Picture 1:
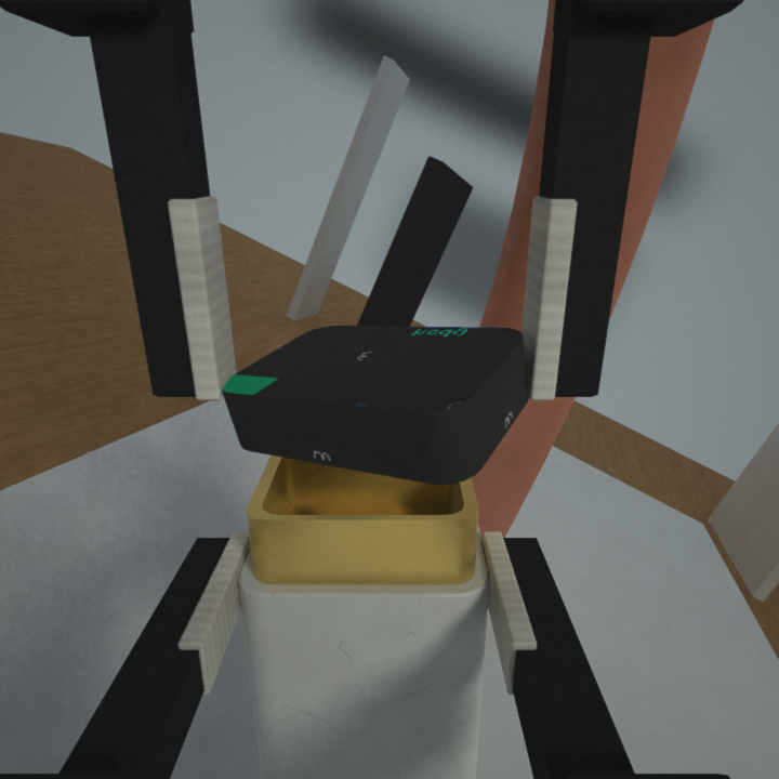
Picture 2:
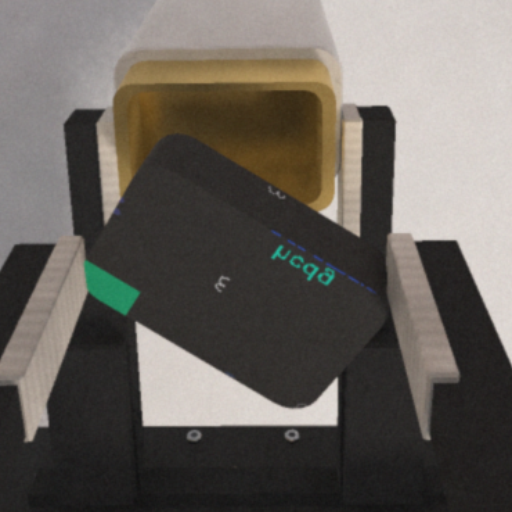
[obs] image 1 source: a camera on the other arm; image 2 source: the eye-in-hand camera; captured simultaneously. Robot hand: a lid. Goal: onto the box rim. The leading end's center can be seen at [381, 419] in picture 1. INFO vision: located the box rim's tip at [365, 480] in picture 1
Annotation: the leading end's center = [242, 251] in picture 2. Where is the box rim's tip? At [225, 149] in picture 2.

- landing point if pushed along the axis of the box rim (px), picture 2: [245, 199]
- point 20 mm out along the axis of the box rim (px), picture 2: [220, 190]
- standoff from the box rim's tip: 22.4 mm
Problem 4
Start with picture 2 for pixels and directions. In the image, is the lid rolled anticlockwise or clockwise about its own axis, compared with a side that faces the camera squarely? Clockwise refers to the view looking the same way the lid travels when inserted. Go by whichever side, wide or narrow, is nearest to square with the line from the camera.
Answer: clockwise
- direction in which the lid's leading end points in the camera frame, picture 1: [0.18, 0.90, 0.40]
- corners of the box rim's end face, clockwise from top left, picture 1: [273, 448], [464, 448], [482, 520], [241, 520]
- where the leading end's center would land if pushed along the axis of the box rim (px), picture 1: [382, 510]
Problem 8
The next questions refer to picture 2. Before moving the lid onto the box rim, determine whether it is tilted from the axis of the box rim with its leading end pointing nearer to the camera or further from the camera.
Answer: nearer
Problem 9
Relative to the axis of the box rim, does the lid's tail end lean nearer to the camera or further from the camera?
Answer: further
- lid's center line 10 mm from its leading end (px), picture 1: [372, 376]
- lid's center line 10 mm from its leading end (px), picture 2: [232, 281]
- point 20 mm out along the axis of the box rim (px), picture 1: [364, 405]
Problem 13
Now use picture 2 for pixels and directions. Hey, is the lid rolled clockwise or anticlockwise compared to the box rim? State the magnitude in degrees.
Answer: clockwise, 31 degrees
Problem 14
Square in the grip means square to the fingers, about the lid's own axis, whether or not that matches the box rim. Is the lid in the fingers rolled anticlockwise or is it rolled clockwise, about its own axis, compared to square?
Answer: clockwise
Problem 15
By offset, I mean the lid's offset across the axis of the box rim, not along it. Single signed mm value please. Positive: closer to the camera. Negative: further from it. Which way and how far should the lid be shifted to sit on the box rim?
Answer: 12.7
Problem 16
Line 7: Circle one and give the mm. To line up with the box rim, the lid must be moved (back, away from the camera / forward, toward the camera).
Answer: Forward, toward the camera, 12.7 mm
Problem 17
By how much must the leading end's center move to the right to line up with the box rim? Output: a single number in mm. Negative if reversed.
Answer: -5.9
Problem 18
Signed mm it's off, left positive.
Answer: -5.9 mm
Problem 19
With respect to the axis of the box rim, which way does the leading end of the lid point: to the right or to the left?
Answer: right
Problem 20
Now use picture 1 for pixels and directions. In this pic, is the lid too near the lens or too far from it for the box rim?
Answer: Too near
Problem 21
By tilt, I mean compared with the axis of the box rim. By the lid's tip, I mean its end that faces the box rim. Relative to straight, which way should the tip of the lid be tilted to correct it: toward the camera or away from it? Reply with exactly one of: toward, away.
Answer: toward
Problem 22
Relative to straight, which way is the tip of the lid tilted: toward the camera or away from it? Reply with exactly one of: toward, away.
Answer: away
